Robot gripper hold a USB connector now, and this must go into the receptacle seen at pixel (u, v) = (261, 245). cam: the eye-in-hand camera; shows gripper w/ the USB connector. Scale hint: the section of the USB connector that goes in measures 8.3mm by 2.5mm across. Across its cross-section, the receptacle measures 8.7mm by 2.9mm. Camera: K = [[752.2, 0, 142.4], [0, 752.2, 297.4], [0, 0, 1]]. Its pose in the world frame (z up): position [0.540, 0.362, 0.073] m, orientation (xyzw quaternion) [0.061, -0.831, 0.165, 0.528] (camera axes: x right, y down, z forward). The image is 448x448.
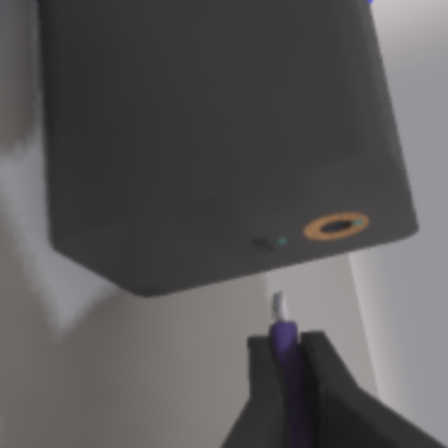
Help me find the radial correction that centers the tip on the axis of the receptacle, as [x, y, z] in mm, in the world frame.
[13.3, 0.5, 1.6]
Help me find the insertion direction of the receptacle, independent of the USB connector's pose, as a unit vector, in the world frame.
[0.04, -1.00, 0.00]
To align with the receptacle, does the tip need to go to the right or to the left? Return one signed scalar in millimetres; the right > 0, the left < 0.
-1.6
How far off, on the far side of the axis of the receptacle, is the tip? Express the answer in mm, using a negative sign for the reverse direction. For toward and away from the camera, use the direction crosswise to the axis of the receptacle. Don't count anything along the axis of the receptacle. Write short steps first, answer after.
Tip at (277, 298), receptacle at (261, 245)
Gap along the axis ≈ 7.8 mm
Pushed straight in, it lands at (272, 264)
Its miss has a component of 21.2 px further from the camera
Scale that way ≈ 1.59 px/mm
Offset = 21.2 / 1.59 = 13.3 mm
Answer: 13.3
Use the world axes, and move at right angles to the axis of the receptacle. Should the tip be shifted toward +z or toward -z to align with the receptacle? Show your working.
Move to the right ≈ -1.6 mm, along [-0.24, -0.01, 0.97]
Move further from the camera ≈ -13.3 mm, along [-0.97, -0.04, -0.24]
z: -1.6 × 0.97 + -13.3 × -0.24 = 1.6 mm
Answer: +z
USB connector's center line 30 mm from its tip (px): (295, 435)
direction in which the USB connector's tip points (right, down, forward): [-0.06, -0.94, 0.34]
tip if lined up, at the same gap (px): (267, 280)
